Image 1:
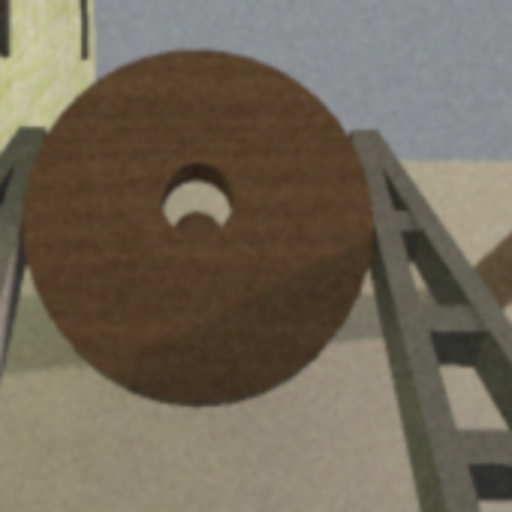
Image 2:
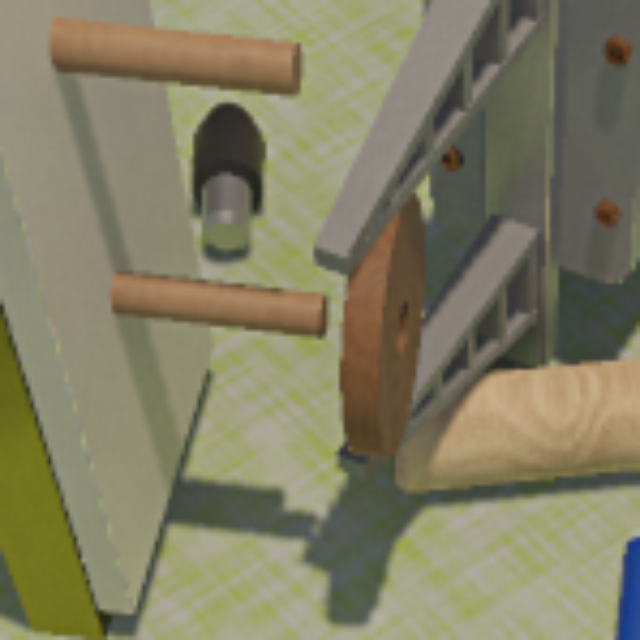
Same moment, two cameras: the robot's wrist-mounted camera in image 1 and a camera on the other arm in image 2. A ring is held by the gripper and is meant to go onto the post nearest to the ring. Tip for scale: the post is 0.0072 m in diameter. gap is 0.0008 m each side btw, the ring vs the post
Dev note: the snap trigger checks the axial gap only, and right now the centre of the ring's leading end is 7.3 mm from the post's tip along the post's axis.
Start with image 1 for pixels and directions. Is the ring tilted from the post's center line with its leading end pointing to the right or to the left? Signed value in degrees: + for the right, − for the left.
0
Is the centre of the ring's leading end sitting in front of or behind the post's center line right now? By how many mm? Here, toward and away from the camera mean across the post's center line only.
behind, 1 mm
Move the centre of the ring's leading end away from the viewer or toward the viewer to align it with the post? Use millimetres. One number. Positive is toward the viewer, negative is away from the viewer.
1
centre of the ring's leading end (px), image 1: [196, 215]
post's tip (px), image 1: [197, 237]
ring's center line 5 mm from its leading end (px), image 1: [196, 201]
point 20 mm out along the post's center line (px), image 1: [198, 181]
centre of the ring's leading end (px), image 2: [366, 324]
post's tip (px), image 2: [324, 316]
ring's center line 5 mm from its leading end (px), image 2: [395, 327]
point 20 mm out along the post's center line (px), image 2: [440, 329]
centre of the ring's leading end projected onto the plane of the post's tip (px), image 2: [324, 319]
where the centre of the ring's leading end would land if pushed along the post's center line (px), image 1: [196, 233]
